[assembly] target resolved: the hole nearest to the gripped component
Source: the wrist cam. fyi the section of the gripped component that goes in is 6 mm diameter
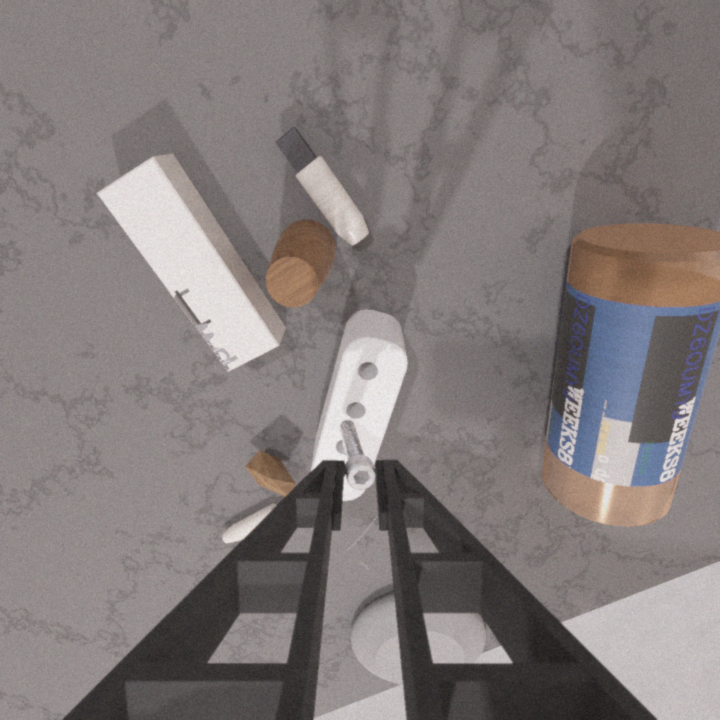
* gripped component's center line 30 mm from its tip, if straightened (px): (343, 479)

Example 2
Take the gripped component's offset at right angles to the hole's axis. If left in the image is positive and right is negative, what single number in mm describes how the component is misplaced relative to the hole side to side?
+3.1 mm
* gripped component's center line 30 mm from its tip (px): (358, 467)
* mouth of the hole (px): (355, 410)

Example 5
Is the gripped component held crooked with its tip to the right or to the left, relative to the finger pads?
left
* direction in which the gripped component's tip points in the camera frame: [-0.15, -0.30, 0.94]

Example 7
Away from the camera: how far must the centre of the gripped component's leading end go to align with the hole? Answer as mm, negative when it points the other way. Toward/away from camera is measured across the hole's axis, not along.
-4.0

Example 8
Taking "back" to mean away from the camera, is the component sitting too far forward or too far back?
too far back
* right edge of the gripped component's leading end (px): (354, 426)
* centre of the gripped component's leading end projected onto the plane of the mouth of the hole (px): (347, 419)
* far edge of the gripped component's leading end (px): (346, 433)

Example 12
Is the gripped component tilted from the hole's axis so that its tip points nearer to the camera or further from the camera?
further
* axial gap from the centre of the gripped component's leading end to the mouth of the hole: 4.8 mm

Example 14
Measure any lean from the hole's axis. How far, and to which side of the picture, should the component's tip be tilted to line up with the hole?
9° to the right

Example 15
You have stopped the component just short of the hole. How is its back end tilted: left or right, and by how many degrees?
Right, 9°
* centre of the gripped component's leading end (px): (347, 426)
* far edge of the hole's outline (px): (355, 419)
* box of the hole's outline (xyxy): [346, 402, 365, 419]
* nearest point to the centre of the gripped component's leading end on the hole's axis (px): (355, 417)
